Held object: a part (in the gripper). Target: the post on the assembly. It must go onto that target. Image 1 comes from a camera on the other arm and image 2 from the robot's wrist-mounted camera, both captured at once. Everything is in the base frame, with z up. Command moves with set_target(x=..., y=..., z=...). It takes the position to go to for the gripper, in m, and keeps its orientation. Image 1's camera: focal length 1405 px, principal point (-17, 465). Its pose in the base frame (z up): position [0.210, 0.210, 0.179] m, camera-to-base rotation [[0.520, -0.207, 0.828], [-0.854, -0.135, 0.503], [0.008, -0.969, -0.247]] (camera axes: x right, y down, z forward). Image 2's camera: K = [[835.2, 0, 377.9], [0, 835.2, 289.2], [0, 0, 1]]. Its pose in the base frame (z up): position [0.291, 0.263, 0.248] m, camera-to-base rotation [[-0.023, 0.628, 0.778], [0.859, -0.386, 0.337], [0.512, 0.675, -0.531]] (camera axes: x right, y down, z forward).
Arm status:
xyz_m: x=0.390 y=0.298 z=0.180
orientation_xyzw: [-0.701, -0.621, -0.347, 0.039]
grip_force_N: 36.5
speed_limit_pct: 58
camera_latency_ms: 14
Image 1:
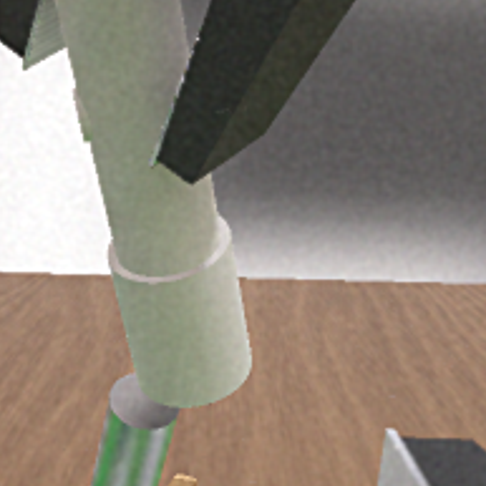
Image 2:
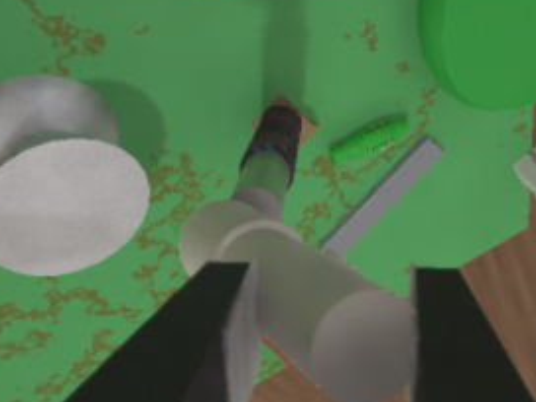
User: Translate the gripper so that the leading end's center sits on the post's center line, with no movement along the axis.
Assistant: set_target(x=0.387, y=0.304, z=0.181)
